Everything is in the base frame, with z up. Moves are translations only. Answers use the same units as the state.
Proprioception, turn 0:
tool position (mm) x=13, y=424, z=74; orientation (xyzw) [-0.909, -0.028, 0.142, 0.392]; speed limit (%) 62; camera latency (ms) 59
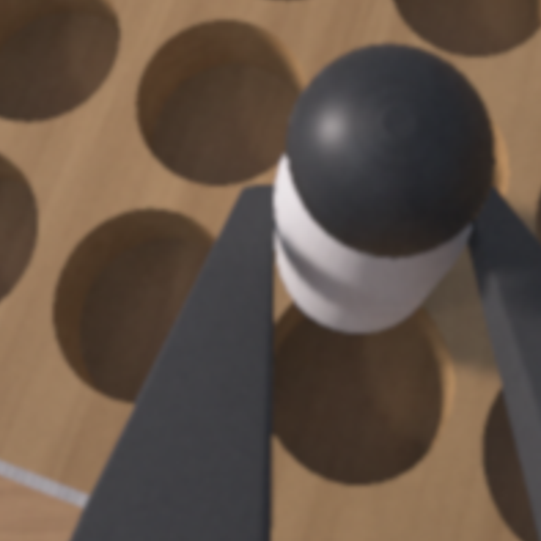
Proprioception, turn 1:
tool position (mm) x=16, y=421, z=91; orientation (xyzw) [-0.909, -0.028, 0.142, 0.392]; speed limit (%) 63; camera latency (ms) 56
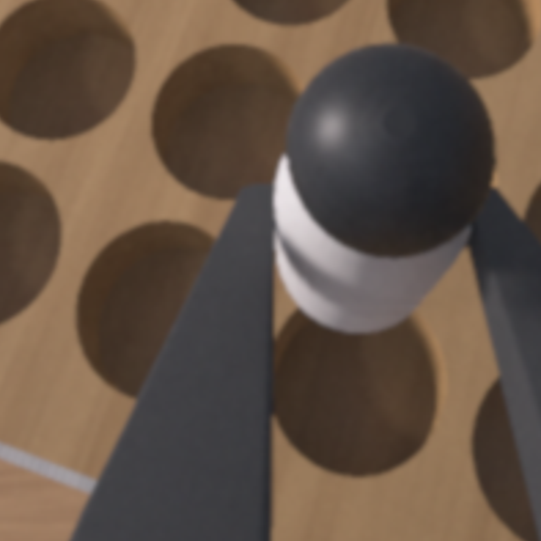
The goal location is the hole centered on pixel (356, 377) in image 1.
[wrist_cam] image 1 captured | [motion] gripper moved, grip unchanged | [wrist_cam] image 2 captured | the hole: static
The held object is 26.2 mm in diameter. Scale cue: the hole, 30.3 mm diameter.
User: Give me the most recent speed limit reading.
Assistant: 63%
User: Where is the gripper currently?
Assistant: x=16, y=421, z=91
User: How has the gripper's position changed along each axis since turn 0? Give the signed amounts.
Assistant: x=3, y=-3, z=17
